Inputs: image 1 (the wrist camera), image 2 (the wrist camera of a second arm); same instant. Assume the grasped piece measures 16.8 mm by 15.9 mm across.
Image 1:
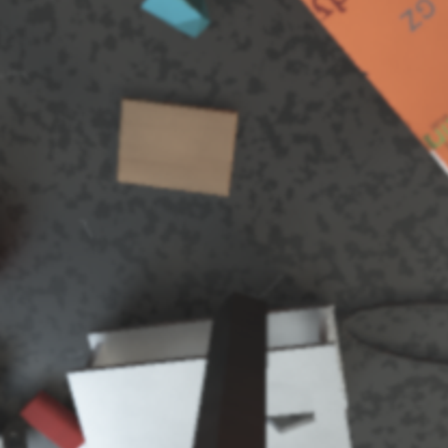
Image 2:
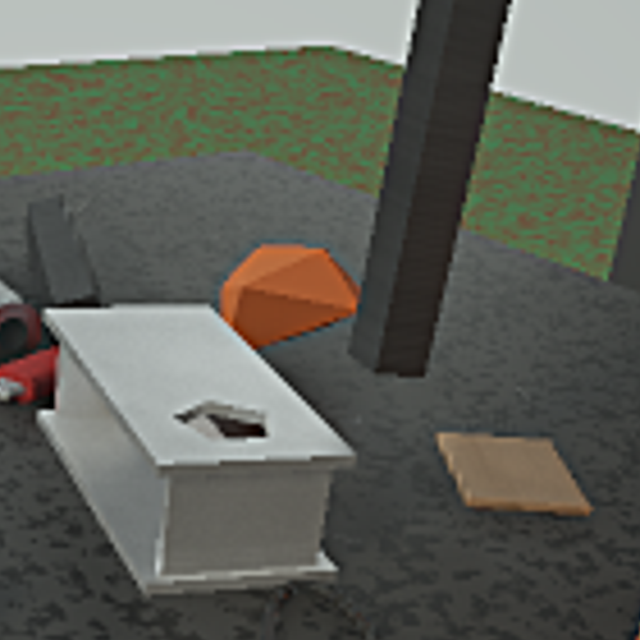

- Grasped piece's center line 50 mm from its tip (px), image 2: (444, 112)
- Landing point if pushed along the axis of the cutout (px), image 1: (245, 304)
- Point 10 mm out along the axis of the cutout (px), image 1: (285, 426)
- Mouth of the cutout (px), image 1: (286, 407)
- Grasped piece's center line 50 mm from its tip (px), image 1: (235, 419)
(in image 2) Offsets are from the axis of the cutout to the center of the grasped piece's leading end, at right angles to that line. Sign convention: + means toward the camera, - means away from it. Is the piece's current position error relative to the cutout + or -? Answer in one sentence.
The error is -.
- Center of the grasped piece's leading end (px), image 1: (243, 317)
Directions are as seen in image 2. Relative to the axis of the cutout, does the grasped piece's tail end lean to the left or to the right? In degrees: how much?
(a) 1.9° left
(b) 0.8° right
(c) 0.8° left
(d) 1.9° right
d
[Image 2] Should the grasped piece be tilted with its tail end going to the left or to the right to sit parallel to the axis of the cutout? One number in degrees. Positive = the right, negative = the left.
-1.9
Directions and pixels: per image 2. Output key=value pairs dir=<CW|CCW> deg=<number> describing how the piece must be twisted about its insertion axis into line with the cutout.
dir=CCW deg=10.1
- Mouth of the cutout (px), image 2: (225, 421)
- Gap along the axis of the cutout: 8.5 mm
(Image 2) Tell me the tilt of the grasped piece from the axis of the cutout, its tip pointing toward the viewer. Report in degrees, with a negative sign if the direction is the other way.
-1.8
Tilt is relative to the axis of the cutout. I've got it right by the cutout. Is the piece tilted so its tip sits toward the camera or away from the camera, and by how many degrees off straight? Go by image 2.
Tip away from the camera, 1.8°
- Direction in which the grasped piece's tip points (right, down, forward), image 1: [0.05, -0.31, 0.95]
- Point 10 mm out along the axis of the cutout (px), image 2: (232, 373)
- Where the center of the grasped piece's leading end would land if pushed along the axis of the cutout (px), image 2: (383, 401)
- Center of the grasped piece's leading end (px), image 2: (390, 362)
